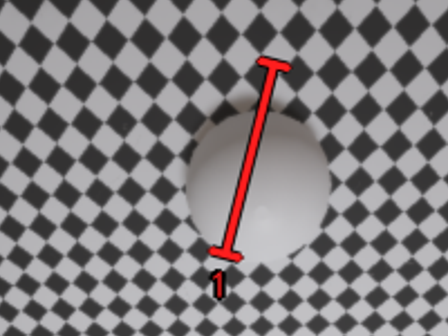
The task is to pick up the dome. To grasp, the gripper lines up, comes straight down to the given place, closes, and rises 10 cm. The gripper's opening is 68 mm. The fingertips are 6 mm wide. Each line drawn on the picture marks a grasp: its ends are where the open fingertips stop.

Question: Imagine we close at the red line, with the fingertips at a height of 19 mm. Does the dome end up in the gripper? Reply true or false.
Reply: false
